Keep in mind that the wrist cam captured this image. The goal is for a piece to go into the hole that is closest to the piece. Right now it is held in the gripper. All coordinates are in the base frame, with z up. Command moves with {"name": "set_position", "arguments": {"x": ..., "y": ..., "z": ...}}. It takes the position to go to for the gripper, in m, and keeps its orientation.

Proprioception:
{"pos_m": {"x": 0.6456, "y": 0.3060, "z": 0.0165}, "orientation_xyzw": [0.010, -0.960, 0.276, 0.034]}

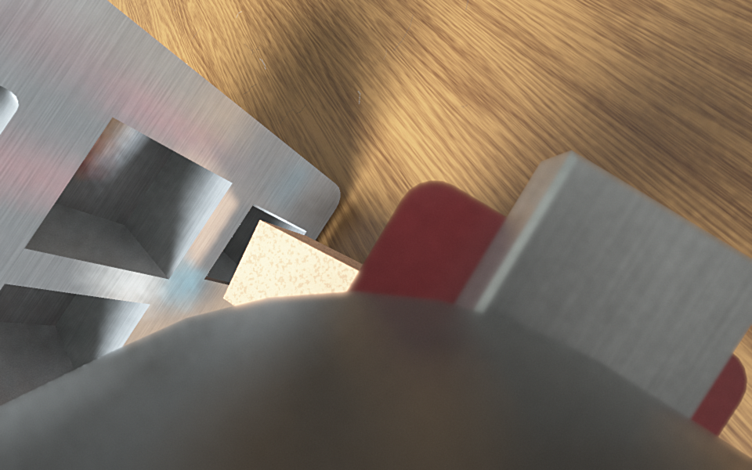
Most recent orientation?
[0.010, -0.960, 0.276, 0.034]
